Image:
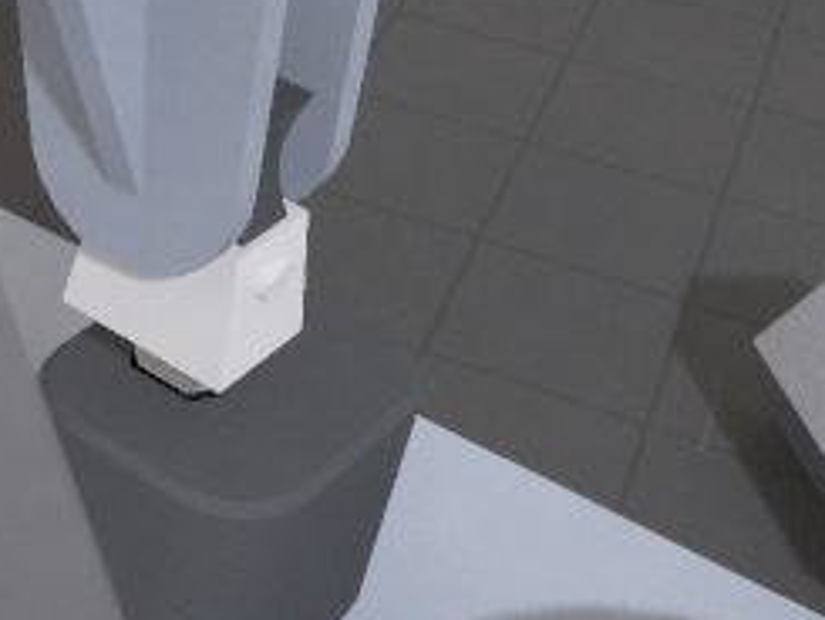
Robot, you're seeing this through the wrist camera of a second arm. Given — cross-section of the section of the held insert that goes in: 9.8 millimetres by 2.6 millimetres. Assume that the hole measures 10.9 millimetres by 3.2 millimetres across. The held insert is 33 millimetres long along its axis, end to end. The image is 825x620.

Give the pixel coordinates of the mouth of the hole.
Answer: (169,375)
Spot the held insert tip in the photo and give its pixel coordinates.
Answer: (169,374)
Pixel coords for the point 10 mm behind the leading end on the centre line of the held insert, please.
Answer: (184,293)
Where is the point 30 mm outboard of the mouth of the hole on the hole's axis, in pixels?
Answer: (219,110)
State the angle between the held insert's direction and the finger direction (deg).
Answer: 8°
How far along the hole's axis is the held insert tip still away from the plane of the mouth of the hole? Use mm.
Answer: 0 mm
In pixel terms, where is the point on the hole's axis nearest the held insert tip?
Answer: (169,374)
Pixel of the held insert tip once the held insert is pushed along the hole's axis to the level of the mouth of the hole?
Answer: (169,375)
